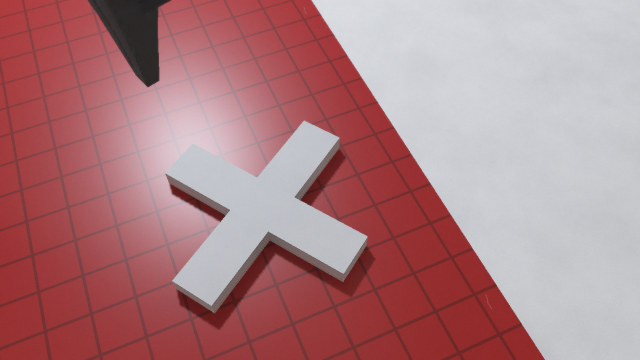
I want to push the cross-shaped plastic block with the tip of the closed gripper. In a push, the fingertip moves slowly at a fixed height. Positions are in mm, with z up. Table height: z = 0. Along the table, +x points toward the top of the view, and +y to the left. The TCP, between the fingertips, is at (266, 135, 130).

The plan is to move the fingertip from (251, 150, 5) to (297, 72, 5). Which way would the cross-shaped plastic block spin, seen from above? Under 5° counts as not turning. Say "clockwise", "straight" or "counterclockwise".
clockwise
